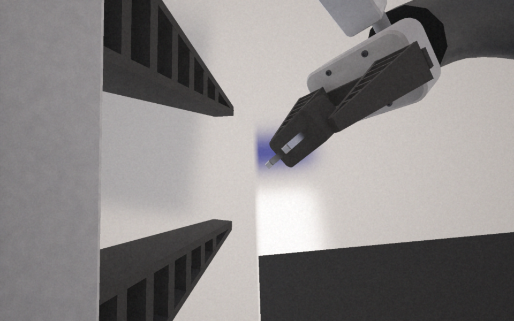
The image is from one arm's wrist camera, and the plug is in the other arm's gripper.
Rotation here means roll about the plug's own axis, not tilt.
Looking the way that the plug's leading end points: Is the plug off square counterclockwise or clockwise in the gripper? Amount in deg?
clockwise, 17°

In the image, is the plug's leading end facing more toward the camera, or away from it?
toward

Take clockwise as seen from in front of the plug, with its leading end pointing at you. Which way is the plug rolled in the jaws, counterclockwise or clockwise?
counterclockwise

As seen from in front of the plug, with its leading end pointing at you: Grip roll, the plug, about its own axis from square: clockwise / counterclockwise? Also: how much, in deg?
counterclockwise, 17°
